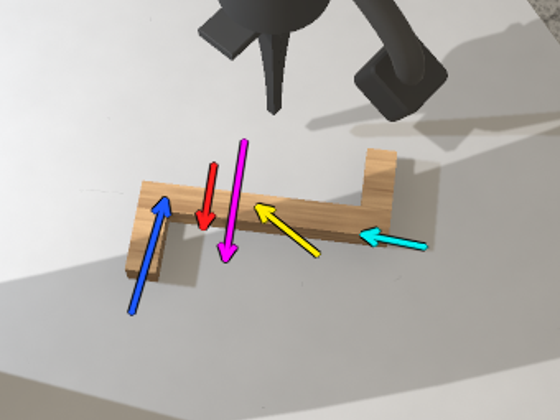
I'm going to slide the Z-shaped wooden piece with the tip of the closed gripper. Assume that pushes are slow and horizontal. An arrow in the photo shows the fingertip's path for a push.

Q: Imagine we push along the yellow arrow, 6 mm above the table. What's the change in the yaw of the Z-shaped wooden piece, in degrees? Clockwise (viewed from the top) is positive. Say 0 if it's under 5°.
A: -10
